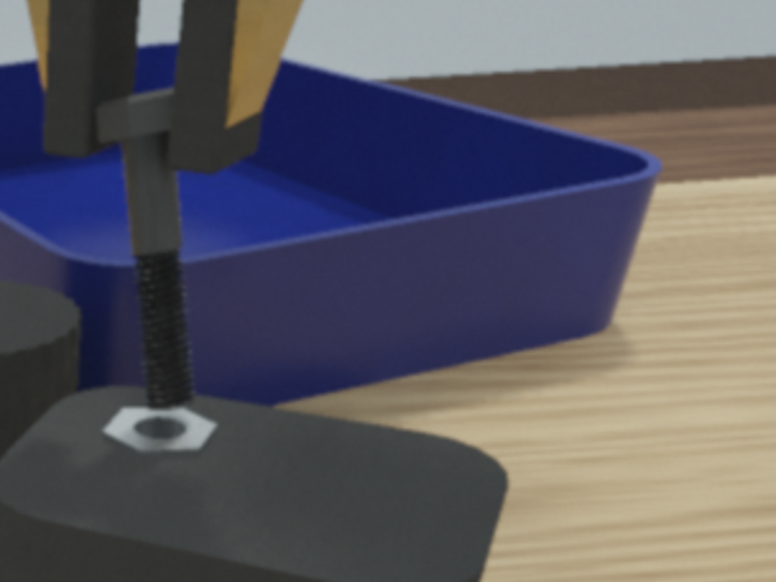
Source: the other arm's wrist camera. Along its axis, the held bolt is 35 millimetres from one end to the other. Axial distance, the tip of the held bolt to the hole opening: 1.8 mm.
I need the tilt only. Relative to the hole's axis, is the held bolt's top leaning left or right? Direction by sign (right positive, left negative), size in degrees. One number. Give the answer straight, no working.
-10.6
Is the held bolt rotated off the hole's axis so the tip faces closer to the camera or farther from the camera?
closer
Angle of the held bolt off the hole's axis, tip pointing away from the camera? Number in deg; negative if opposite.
-12.8
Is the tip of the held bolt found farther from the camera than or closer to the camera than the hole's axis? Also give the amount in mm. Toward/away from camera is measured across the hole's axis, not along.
2.4 mm farther
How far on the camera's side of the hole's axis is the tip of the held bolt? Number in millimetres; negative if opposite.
-2.4
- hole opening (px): (159, 427)
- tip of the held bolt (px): (170, 406)
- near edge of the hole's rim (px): (158, 439)
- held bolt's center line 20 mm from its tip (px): (155, 235)
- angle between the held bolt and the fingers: 16.6 deg
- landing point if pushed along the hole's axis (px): (169, 419)
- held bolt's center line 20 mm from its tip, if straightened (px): (188, 240)
